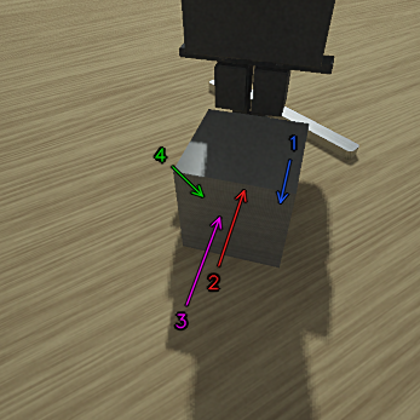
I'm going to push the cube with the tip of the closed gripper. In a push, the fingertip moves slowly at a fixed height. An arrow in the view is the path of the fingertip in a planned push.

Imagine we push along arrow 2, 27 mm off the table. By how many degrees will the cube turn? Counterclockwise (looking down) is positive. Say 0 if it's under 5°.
0

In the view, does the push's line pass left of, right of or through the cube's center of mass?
Through it

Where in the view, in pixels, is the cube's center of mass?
(243, 187)

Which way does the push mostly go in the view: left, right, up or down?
up

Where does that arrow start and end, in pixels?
From (218, 266) to (244, 190)
